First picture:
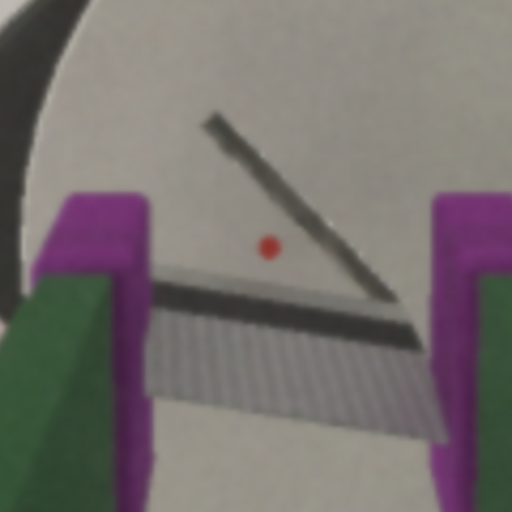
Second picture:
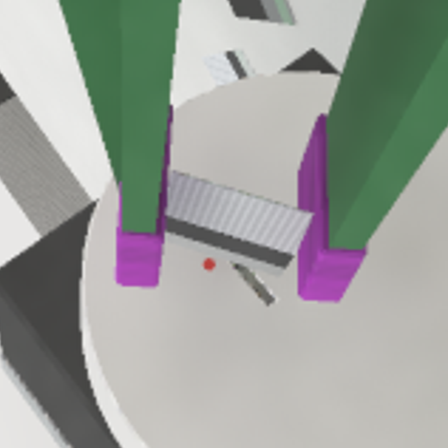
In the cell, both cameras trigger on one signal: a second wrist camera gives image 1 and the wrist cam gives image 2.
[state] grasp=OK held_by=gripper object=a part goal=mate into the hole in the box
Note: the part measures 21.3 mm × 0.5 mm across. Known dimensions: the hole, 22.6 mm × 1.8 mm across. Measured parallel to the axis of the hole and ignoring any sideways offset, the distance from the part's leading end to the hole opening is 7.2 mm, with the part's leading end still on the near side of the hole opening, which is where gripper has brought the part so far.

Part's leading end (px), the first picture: [275, 286]
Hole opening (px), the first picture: [303, 215]
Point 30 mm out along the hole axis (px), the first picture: [326, 338]
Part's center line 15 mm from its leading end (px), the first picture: [292, 358]
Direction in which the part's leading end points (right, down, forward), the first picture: [-0.07, -0.19, 0.98]
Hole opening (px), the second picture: [227, 251]
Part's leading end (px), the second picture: [215, 255]
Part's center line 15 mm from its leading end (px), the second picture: [232, 221]
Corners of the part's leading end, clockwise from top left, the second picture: [154, 234], [278, 273], [277, 276], [153, 237]
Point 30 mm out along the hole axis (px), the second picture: [254, 172]
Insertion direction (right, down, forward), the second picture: [-0.06, 0.50, 0.86]
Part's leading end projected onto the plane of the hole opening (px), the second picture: [210, 271]
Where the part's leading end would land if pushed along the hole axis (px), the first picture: [272, 259]
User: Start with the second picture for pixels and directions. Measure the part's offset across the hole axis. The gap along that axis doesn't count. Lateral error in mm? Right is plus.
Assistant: -1 mm
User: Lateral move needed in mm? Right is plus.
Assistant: 1 mm
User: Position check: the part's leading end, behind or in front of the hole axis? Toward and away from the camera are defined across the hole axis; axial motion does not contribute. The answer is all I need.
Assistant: In front
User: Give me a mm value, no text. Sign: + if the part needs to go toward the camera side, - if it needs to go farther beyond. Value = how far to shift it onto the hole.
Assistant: -4
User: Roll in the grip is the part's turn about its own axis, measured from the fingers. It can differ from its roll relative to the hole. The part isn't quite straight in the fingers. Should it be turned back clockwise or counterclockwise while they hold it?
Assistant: It should be turned back counterclockwise, 12 degrees.
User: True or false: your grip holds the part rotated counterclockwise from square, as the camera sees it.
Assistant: False
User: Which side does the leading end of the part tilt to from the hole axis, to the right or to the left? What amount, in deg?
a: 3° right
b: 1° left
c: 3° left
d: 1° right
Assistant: c
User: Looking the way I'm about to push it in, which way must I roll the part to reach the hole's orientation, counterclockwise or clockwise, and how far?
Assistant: Clockwise, 35°.
